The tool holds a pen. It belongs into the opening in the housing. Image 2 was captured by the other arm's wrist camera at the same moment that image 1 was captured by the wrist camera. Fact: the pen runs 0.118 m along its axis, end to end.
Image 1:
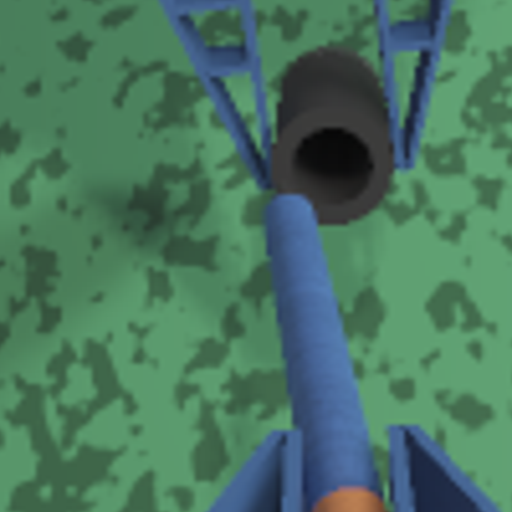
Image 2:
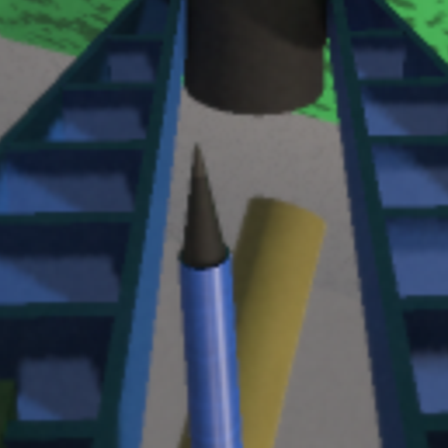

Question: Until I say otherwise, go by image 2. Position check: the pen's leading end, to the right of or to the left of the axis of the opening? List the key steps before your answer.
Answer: Leading end at [196, 145], opening at [254, 84]
Gap along the axis ≈ 9.3 mm
Pushed straight in, it lands at [198, 86]
Its miss has a component of 55.5 px to the left
Scale that way ≈ 6.54 px/mm
Offset = 55.5 / 6.54 = 8.5 mm
Answer: left

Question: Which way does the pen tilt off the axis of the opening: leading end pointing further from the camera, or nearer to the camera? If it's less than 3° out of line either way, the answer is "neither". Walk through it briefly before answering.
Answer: Leading end at [196, 145]
30 mm back along its center line: [208, 327]
If it were straight, that would be at [191, 332]
The difference has a component of 4.6 px further from the camera
At about 4.18 px/mm, that's 4.6 / 4.18 = 1.1 mm
Its tail end leans asin(1.1 / 30) = 2° that way, so its leading end points nearer to the camera
Answer: neither

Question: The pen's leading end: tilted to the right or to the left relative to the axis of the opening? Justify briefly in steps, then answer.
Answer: Leading end at [196, 145]
30 mm back along its center line: [208, 327]
If it were straight, that would be at [191, 332]
The difference has a component of 16.6 px to the right
At about 6.44 px/mm, that's 16.6 / 6.44 = 2.6 mm
Its tail end leans asin(2.6 / 30) = 5° that way, so its leading end points to the left
Answer: left
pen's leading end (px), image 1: [281, 182]
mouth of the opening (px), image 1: [332, 166]
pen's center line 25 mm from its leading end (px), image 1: [291, 234]
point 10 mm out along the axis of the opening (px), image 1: [332, 183]
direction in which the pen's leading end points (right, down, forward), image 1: [-0.12, -0.24, 0.96]
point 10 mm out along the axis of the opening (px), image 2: [252, 147]
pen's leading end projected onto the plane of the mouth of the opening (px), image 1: [282, 166]

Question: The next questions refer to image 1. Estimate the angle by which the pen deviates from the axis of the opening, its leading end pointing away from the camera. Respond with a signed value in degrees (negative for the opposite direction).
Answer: -1
